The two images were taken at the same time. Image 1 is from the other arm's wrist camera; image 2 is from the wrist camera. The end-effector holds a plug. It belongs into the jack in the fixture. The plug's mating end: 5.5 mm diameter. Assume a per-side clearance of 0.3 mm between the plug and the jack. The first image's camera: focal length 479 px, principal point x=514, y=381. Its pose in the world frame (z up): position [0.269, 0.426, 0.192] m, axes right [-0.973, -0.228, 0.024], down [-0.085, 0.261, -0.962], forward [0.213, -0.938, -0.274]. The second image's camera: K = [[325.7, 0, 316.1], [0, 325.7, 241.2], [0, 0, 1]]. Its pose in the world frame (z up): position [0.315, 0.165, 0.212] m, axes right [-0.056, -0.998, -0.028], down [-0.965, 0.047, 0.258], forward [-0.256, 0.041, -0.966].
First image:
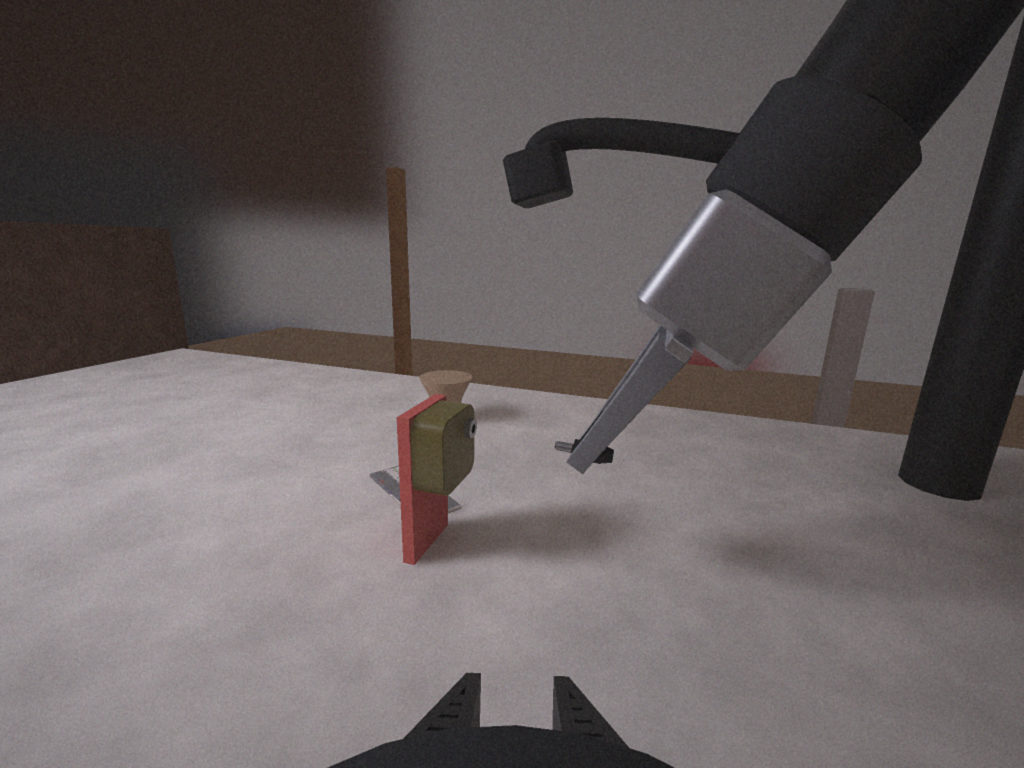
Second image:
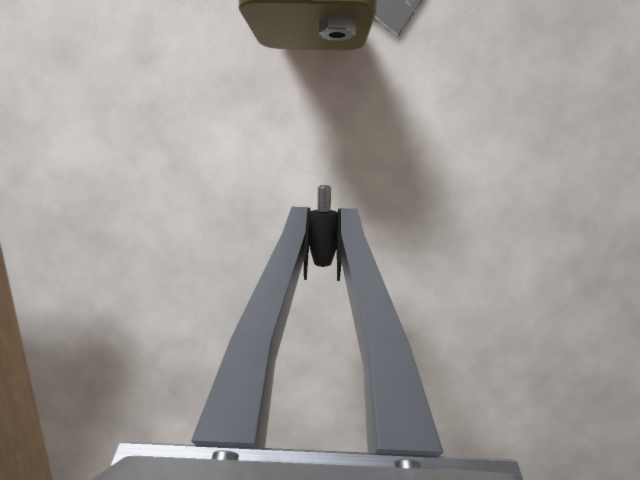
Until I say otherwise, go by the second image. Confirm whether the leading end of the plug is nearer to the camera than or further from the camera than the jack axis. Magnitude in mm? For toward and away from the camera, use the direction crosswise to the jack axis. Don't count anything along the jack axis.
further, 1.6 mm
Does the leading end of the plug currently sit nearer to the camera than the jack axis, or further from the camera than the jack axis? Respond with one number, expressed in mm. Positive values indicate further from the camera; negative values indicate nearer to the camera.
+1.6
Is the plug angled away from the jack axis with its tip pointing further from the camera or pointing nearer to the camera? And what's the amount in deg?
nearer, 2.9°
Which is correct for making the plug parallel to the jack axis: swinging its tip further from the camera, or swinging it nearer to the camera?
further
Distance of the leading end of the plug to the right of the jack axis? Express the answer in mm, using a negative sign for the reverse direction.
-2.7
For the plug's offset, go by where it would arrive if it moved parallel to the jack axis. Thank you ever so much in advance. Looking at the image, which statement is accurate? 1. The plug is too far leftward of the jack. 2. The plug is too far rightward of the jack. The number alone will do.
1
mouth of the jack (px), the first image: x=473, y=428
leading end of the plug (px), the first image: x=555, y=445
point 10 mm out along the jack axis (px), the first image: x=488, y=430
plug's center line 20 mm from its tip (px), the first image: x=589, y=451
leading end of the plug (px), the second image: x=324, y=185
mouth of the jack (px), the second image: x=337, y=35
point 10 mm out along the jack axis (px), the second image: x=335, y=66
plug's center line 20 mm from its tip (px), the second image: x=323, y=233
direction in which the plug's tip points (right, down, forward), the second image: [0.01, -0.95, -0.31]
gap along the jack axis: 53.1 mm
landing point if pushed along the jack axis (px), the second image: x=329, y=36
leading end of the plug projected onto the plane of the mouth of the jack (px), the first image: x=471, y=432
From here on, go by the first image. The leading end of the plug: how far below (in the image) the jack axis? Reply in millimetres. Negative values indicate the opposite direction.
+2.6
